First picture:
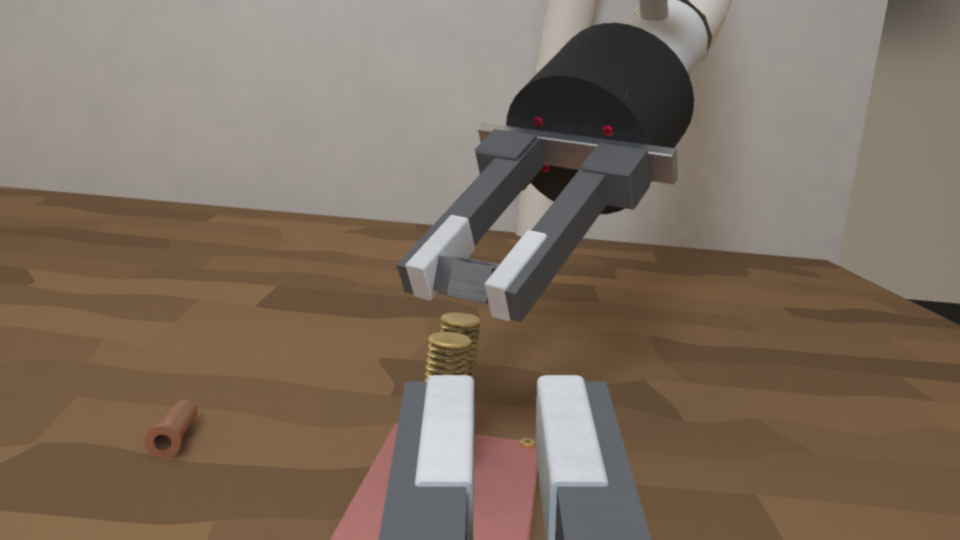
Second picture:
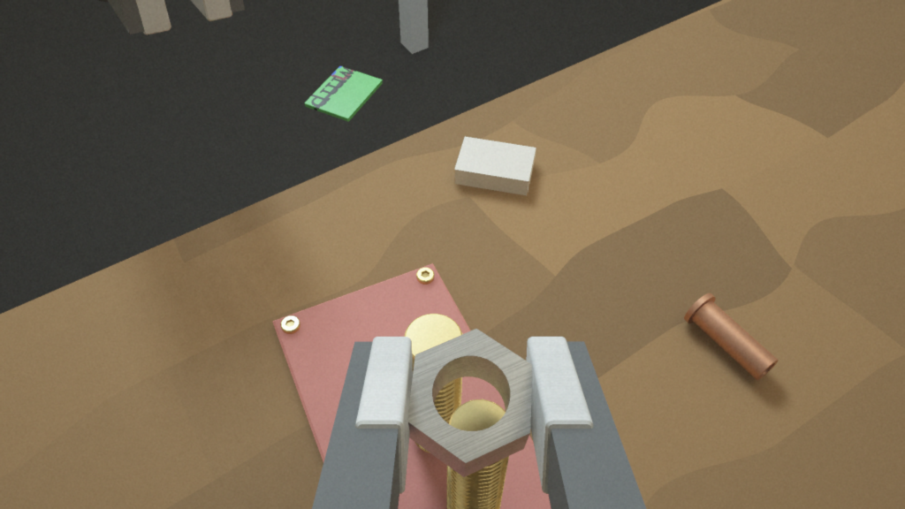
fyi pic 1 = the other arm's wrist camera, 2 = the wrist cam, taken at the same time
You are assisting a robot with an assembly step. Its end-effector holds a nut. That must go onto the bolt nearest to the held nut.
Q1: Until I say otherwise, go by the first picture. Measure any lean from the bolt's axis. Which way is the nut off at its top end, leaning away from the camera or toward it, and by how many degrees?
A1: Away from the camera, 8°
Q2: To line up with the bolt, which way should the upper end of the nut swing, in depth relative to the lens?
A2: Toward the lens
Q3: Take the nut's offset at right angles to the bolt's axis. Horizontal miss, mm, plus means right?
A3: 2.7 mm
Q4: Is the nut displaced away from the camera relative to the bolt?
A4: No
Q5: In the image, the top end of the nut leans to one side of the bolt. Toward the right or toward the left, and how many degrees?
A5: Toward the right, 4°
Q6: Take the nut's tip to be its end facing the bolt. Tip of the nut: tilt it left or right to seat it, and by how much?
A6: Right by 4°
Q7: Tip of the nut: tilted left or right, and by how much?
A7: Left by 4°
